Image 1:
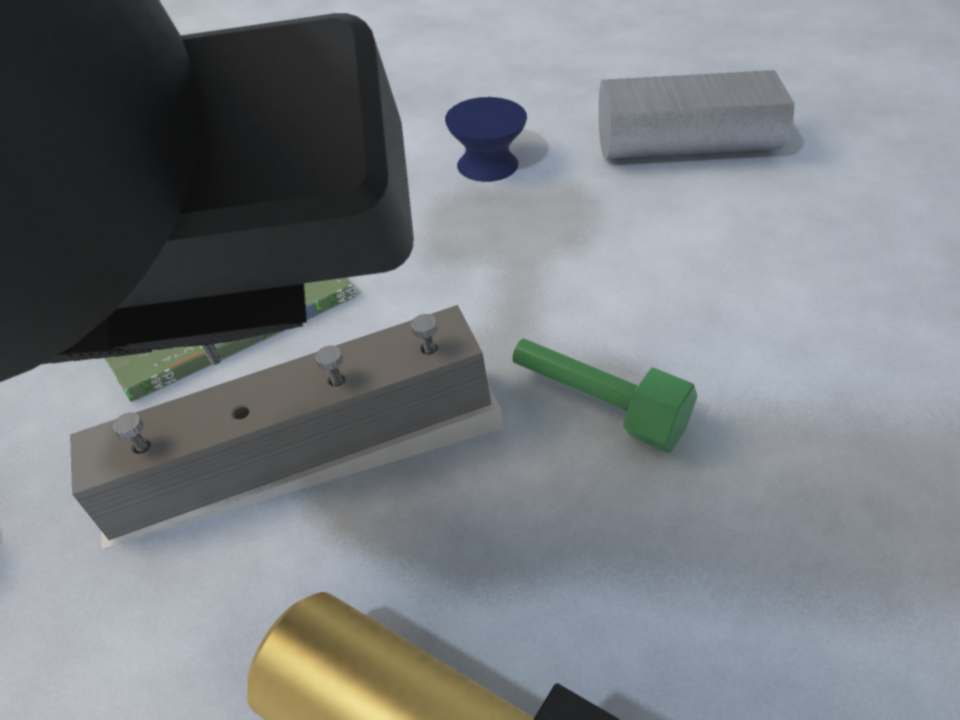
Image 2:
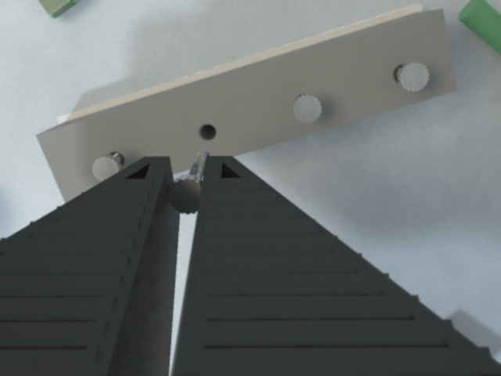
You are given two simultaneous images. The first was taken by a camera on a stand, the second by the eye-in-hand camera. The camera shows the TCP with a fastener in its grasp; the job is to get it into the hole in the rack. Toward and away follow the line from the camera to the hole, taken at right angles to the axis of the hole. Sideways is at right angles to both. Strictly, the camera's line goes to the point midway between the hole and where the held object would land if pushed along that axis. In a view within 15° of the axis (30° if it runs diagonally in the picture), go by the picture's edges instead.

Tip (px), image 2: (203, 155)
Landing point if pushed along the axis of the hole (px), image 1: (243, 414)
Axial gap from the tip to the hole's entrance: 2.17 cm
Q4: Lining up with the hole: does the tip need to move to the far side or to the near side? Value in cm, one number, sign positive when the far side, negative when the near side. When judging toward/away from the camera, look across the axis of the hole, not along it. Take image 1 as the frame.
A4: 0.14
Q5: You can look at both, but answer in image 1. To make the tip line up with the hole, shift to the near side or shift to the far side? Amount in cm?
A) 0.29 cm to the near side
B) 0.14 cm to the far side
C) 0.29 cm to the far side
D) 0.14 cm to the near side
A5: B
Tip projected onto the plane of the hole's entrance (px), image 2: (211, 136)
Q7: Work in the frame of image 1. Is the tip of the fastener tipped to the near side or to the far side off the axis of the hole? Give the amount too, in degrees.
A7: 2° to the far side
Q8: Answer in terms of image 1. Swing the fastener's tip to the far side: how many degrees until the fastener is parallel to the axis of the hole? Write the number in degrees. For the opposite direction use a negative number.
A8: -2
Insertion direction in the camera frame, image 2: [0.01, -0.29, 0.96]
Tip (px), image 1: (216, 361)
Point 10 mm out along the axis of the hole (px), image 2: (204, 140)
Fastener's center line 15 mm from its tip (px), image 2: (195, 175)
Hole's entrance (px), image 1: (240, 412)
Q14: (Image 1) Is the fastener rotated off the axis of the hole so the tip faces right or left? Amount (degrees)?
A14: 2° right
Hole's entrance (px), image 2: (208, 132)
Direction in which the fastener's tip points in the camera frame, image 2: [0.02, -0.34, 0.94]
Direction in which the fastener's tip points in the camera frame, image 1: [0.13, 0.64, 0.76]
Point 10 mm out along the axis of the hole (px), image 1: (228, 388)
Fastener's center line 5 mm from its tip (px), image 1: (209, 348)
